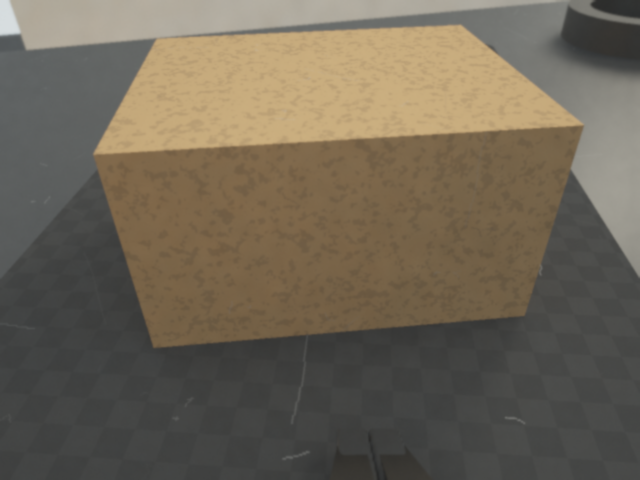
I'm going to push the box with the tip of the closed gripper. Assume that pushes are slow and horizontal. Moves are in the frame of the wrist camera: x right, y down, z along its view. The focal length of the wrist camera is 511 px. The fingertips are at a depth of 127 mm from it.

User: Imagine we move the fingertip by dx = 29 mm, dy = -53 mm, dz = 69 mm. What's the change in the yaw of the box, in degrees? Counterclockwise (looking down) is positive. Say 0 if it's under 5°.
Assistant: 29

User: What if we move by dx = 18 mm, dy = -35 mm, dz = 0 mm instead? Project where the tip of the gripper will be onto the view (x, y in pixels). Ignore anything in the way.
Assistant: (440, 305)

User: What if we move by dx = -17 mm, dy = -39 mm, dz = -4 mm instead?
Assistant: (298, 288)

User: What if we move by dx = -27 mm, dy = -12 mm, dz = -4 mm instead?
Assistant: (256, 399)
